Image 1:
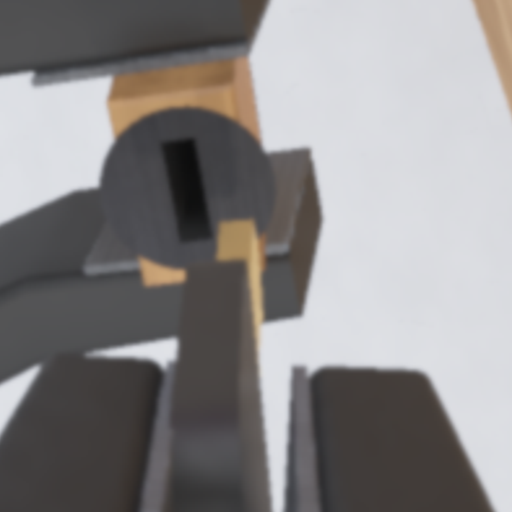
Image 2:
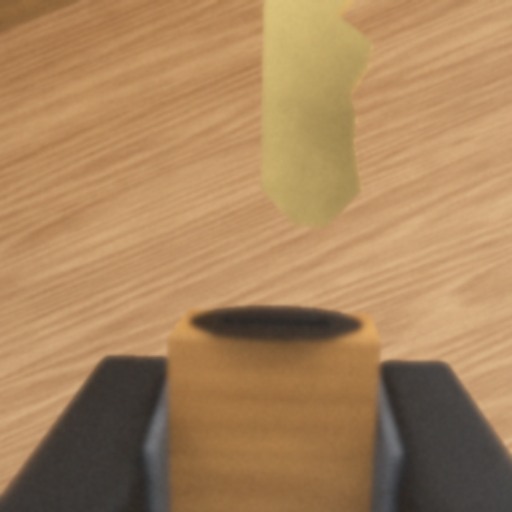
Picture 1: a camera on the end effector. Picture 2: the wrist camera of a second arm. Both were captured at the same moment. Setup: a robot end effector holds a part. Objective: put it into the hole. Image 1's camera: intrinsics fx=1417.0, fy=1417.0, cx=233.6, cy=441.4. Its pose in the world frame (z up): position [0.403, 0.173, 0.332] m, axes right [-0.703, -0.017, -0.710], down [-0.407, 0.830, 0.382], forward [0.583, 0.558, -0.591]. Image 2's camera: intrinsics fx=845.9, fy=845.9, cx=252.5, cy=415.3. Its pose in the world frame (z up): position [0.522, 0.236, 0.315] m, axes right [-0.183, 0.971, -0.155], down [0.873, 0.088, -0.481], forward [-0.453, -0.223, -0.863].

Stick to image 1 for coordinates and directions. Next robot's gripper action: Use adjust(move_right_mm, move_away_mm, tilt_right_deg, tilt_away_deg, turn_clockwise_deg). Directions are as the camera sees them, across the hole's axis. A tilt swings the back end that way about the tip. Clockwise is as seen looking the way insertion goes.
adjust(-4.9, -1.6, 0, 0, -3)
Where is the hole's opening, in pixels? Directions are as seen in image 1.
(187, 191)
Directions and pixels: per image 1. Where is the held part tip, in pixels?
(242, 255)
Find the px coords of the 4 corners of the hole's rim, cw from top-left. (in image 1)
(160, 141), (195, 136), (213, 238), (180, 243)
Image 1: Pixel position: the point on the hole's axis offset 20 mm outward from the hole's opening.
(173, 306)
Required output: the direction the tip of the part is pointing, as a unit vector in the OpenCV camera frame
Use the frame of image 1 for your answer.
[0.02, -0.56, 0.83]
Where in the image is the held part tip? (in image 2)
(312, 225)
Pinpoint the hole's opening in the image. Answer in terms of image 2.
(276, 322)
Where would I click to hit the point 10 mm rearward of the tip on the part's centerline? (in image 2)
(317, 101)
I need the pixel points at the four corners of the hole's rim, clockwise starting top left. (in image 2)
(223, 317), (330, 320), (331, 327), (220, 324)
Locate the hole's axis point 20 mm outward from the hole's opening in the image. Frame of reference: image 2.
(282, 66)
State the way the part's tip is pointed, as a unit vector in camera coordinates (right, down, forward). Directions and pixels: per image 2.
[-0.02, 0.95, 0.31]
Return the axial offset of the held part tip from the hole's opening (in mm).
7.7
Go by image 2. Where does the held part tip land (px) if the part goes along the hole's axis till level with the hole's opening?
(309, 313)
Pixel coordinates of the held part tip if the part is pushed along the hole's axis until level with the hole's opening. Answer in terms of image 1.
(244, 214)
